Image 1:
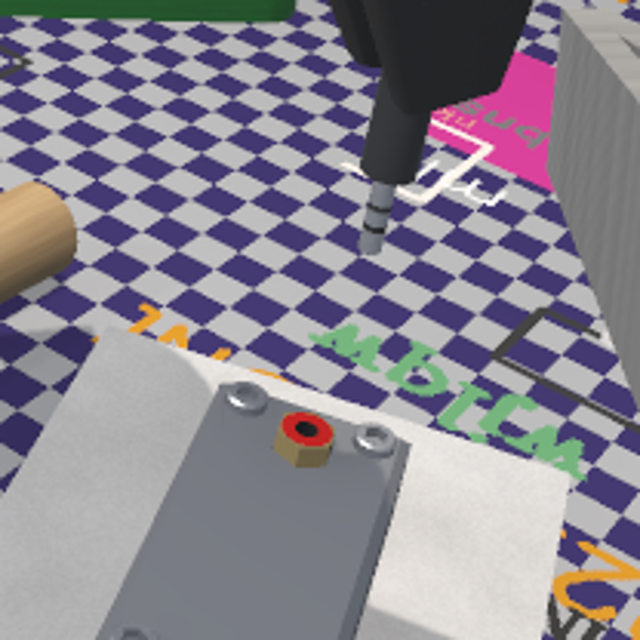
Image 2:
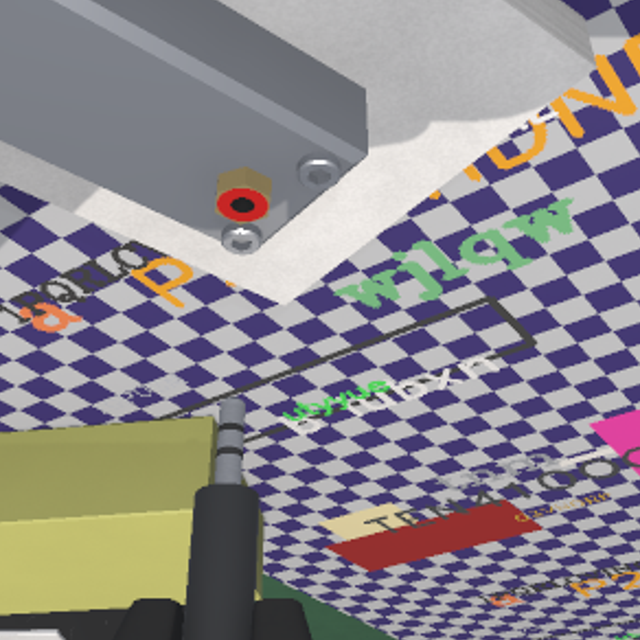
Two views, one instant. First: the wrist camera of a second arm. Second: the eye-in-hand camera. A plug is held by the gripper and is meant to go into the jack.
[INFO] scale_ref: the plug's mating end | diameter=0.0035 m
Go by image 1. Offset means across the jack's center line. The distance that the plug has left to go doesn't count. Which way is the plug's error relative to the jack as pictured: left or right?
Right
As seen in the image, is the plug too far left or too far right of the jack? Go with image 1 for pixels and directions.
Too far right
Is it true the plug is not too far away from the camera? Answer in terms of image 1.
No
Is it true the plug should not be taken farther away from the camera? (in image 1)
Yes
